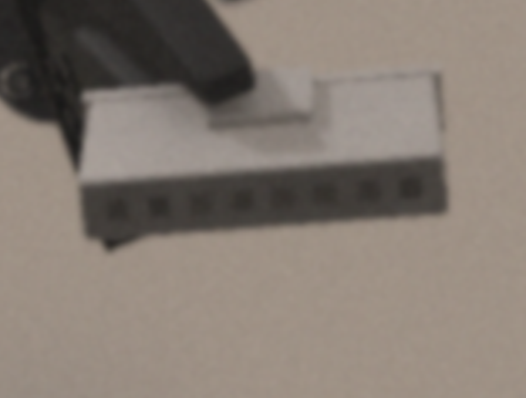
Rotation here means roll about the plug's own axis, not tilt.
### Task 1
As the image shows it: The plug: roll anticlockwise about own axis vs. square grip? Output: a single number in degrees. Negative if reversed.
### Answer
-13
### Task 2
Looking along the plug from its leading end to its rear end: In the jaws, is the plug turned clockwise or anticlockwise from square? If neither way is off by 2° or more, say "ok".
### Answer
clockwise
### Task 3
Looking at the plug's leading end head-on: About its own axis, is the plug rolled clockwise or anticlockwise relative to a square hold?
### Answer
clockwise
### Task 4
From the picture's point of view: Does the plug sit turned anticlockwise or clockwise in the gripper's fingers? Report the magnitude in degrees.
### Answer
13° clockwise
